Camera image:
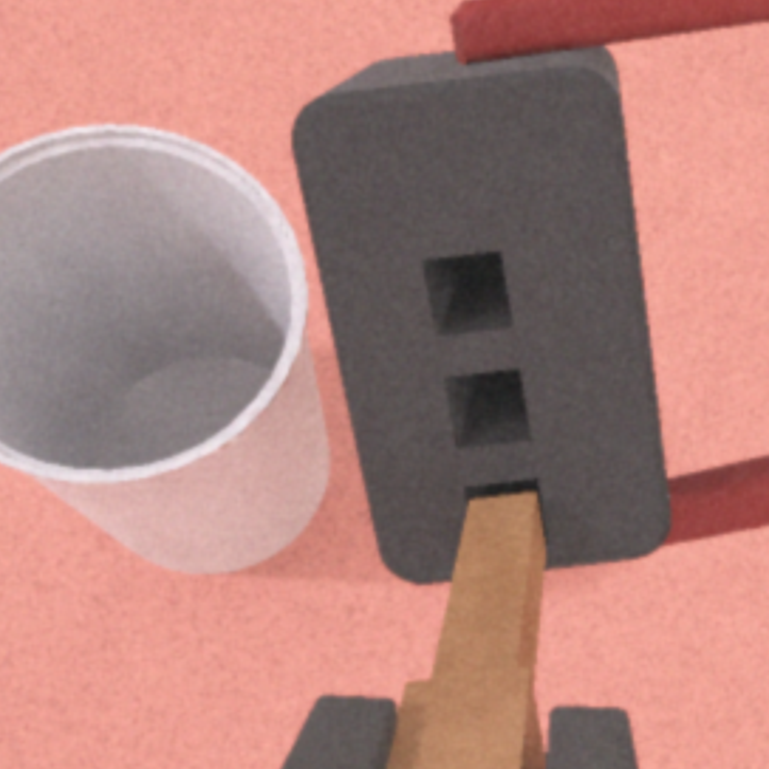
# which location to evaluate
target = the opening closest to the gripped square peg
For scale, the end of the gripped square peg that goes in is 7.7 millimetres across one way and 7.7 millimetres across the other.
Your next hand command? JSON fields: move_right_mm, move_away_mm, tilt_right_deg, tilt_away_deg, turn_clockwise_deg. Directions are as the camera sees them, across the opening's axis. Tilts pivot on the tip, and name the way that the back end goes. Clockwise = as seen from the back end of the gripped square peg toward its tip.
{"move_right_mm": -0.4, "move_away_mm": 0.1, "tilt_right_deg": 0, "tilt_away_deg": 0, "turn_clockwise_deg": 0}

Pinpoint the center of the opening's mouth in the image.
(506, 516)

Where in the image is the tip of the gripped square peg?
(508, 525)

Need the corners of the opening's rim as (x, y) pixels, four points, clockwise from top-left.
(463, 487), (537, 478), (548, 545), (475, 554)

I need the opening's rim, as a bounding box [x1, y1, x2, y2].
[463, 478, 548, 554]

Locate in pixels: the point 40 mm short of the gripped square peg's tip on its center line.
(481, 704)

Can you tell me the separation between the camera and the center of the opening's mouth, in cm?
16.5 cm

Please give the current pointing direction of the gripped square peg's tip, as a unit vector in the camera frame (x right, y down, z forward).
[-0.06, -0.39, 0.92]

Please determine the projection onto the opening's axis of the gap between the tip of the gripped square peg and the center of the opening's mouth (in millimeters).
2.5 mm

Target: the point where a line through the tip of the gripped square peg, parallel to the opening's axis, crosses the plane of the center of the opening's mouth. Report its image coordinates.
(509, 516)

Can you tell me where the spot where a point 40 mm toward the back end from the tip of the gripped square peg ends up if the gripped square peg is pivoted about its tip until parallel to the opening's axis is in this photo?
(479, 703)

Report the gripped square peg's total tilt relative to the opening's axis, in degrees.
0°
